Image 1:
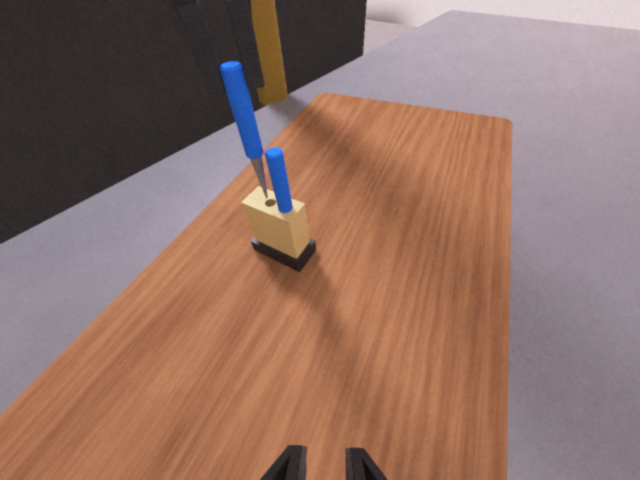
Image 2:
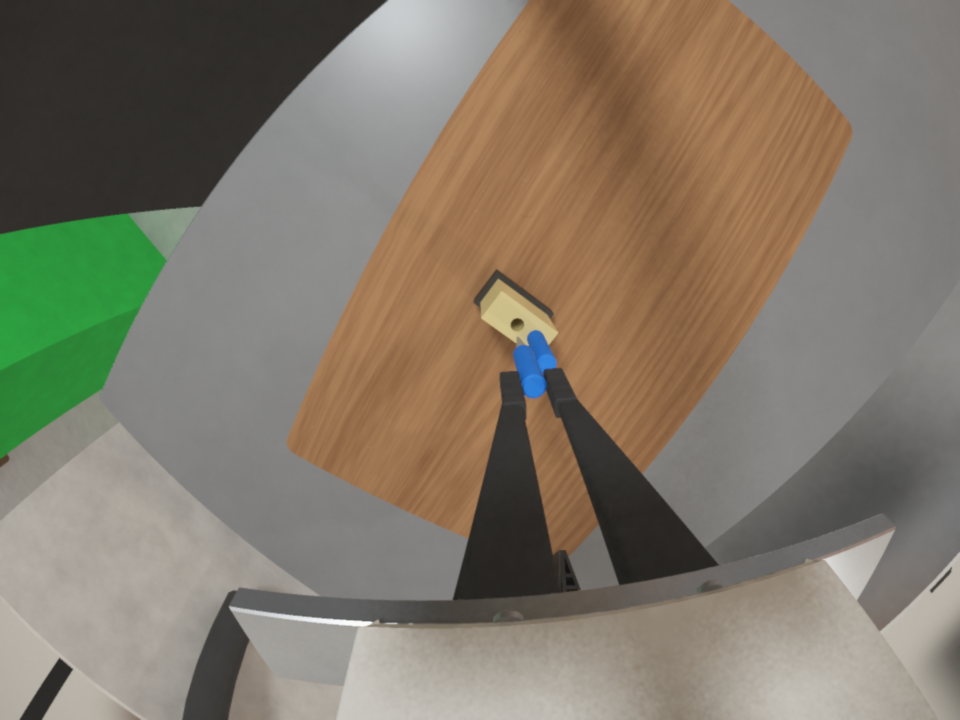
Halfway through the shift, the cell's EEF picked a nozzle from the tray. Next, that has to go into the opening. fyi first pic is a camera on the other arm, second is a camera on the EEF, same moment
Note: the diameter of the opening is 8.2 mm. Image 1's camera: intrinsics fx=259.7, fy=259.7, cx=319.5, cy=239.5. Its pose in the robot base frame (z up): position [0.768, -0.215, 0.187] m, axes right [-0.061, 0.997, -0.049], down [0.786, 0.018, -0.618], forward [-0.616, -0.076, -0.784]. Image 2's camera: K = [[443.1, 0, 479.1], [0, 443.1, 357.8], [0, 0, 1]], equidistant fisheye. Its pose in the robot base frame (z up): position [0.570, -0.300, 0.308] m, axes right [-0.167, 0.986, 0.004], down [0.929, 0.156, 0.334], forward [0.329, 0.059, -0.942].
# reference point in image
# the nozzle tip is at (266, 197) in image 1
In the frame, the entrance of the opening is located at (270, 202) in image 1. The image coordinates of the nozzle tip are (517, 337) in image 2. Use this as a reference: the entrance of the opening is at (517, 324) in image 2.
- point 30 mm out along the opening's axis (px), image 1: (260, 168)
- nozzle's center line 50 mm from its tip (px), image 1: (247, 125)
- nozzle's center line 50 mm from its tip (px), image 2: (526, 365)
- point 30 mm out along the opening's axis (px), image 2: (522, 339)
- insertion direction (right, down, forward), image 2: [0.00, -0.33, 0.94]
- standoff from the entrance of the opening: 0.0094 m
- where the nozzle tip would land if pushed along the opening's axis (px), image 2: (516, 332)
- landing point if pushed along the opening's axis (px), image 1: (269, 207)
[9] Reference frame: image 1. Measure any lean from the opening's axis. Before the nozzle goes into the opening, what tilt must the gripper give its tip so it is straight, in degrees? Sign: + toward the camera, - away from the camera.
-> -2°
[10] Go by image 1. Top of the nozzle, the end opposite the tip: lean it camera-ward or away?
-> Camera-ward
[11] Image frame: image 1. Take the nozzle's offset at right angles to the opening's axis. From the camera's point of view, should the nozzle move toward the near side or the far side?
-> Toward the far side.
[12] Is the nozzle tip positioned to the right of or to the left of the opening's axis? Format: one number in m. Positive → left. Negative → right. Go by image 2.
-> 0.0019
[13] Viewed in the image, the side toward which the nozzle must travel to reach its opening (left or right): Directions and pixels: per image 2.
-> Right
